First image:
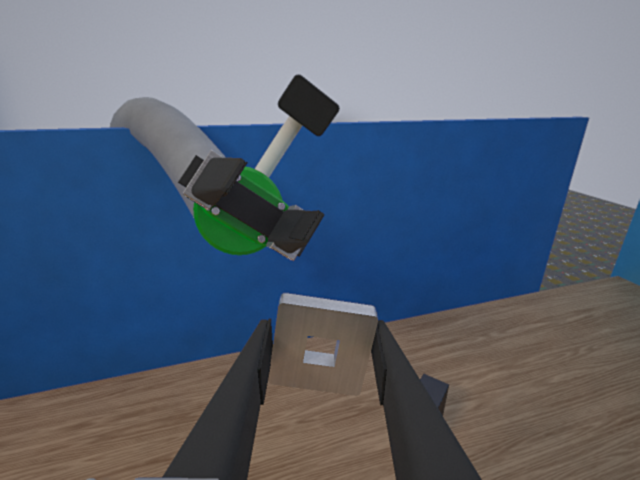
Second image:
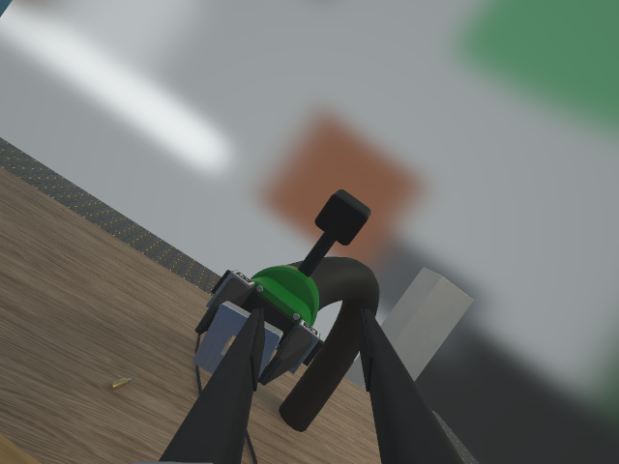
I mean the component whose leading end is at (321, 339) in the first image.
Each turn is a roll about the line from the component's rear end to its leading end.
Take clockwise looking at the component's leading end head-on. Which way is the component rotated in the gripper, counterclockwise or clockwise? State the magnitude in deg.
8.8° counterclockwise

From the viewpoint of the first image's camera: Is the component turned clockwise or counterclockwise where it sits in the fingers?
clockwise

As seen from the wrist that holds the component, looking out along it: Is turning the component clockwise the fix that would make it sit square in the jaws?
no
